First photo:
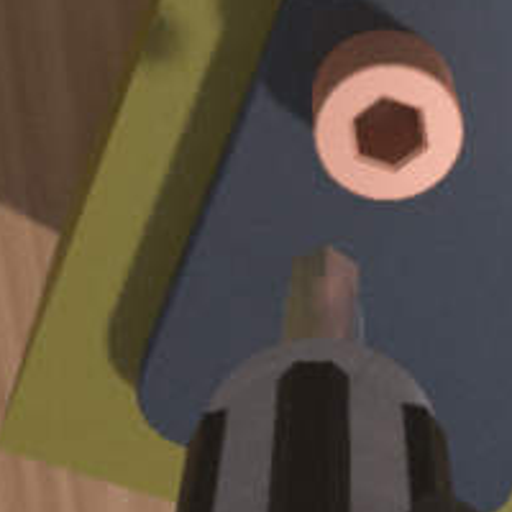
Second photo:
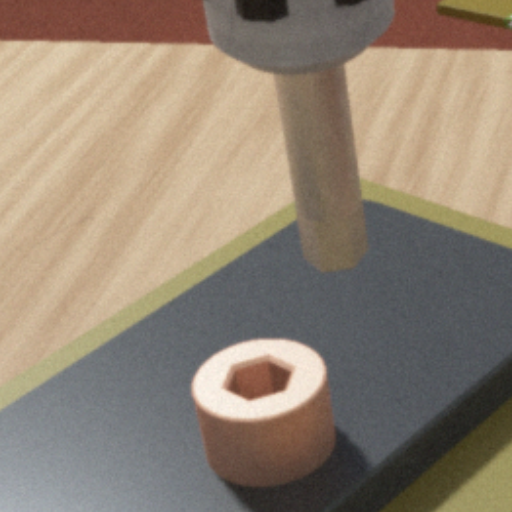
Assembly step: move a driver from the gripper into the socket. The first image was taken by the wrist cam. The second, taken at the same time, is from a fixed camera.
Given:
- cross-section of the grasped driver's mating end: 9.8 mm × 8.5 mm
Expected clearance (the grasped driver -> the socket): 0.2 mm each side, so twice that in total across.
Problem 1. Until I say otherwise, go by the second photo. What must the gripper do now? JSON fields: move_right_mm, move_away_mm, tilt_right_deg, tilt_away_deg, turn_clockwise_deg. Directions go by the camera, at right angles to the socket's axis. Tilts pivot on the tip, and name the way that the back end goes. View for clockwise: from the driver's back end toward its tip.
{"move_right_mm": -14.3, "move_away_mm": -7.9, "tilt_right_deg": 1, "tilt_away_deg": 5, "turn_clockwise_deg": -14}
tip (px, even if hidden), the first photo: [323, 277]
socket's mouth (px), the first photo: [388, 134]
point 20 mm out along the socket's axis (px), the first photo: [398, 203]
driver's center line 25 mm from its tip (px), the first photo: [321, 375]
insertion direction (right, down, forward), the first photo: [-0.02, -0.29, 0.96]
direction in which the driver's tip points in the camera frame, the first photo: [0.01, -0.21, 0.98]
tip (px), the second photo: [336, 256]
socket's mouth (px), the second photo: [258, 377]
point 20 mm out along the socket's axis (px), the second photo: [239, 265]
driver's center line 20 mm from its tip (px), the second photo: [320, 144]
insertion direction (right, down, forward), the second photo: [0.09, 0.82, 0.56]
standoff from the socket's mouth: 14.3 mm
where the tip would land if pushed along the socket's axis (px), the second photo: [346, 333]
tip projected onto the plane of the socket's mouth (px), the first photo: [321, 223]
